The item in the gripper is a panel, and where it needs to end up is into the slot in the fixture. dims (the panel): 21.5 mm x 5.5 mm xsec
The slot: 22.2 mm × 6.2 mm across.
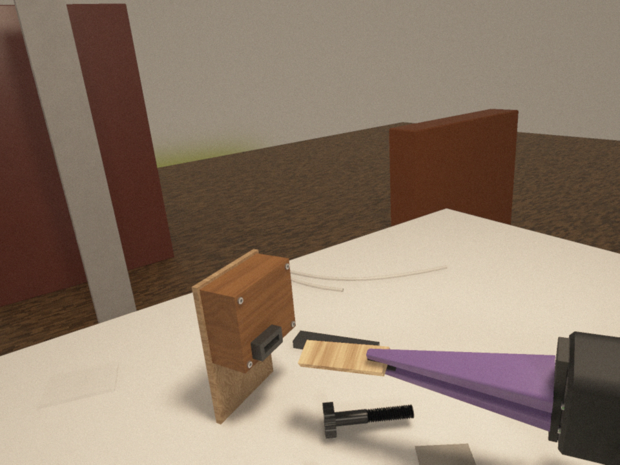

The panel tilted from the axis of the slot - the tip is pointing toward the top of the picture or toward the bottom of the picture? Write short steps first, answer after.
Tip at (303, 353)
50 mm back along its center line: (358, 358)
If it were straight, that would be at (359, 368)
The difference has a component of 9.0 px toward the top of the picture
At about 1.35 px/mm, that's 9.0 / 1.35 = 6.7 mm
Its back end leans asin(6.7 / 50) = 8° that way, so its tip points toward the bottom of the picture
So: down

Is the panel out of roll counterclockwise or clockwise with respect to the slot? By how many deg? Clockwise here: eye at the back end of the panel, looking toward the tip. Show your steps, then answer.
Across its tip, its midline runs from (298, 364) to (308, 341)
Matched to the slot, that would run from (296, 360) to (310, 346)
So it's rolled about 27° counterclockwise
So: counterclockwise, 27°

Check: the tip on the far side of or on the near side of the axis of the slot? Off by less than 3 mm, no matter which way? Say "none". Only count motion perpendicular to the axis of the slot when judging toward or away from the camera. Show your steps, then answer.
Tip at (303, 353), slot at (272, 343)
Gap along the axis ≈ 32.0 mm
Pushed straight in, it lands at (271, 344)
Its miss has a component of 0.6 px to the near side
Scale that way ≈ 0.61 px/mm
Offset = 0.6 / 0.61 = 1.0 mm
So: none

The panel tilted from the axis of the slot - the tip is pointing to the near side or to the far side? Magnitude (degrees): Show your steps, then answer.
Tip at (303, 353)
50 mm back along its center line: (358, 358)
If it were straight, that would be at (359, 368)
The difference has a component of 2.5 px to the near side
At about 0.48 px/mm, that's 2.5 / 0.48 = 5.2 mm
Its back end leans asin(5.2 / 50) = 6° that way, so its tip points to the far side
So: far side, 6°
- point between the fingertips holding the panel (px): (369, 359)
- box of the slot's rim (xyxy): [264, 333, 279, 353]
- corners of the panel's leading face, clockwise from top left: (306, 340), (309, 343), (300, 366), (297, 363)
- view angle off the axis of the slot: 59°
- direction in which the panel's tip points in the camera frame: [-0.84, 0.05, 0.54]
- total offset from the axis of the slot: 1.3 mm
